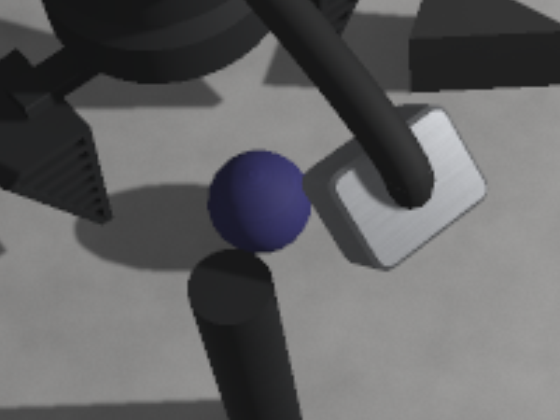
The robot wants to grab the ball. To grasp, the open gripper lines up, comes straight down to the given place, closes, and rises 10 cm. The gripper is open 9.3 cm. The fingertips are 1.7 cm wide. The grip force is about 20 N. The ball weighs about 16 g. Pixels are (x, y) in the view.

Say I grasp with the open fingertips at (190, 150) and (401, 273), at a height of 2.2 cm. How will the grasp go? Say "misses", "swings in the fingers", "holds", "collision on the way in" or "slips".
holds
